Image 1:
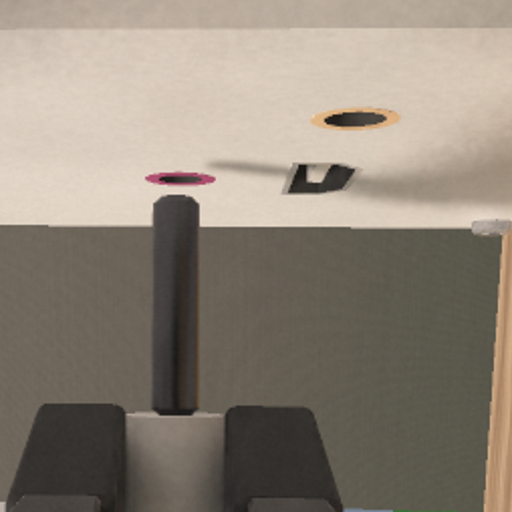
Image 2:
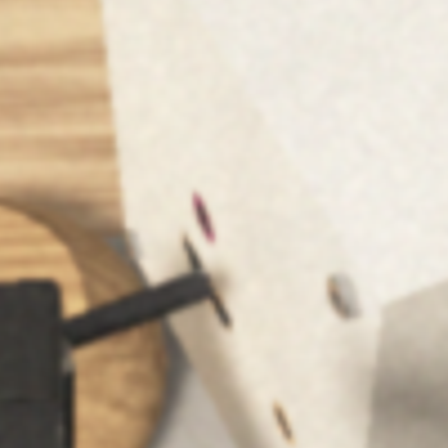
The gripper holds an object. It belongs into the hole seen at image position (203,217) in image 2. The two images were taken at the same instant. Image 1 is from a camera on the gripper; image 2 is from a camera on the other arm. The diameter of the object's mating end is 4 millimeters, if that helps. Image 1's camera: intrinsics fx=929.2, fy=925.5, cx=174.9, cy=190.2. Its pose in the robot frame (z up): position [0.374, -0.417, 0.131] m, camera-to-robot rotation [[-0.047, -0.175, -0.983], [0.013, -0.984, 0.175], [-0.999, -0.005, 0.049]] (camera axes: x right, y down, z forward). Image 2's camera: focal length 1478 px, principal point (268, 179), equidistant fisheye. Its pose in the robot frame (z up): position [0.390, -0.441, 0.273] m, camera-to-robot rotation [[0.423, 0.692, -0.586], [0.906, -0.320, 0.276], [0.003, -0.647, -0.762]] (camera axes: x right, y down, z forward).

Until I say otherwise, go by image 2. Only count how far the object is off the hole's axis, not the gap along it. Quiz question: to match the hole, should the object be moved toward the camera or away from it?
Away from it
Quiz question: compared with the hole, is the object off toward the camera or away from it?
Toward it
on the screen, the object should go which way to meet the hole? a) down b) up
b
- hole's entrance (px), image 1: (180, 179)
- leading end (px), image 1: (176, 197)
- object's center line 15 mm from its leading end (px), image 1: (175, 377)
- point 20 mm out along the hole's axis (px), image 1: (177, 393)
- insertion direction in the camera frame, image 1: [0.01, -0.98, 0.18]
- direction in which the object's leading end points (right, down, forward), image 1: [0.01, -0.98, 0.18]
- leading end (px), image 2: (207, 282)
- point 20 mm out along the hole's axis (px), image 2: (46, 273)
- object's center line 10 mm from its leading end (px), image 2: (127, 312)
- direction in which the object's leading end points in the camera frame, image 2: [0.90, -0.33, 0.27]
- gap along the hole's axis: 3.3 mm
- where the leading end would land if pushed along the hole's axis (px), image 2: (234, 272)
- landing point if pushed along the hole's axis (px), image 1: (176, 159)
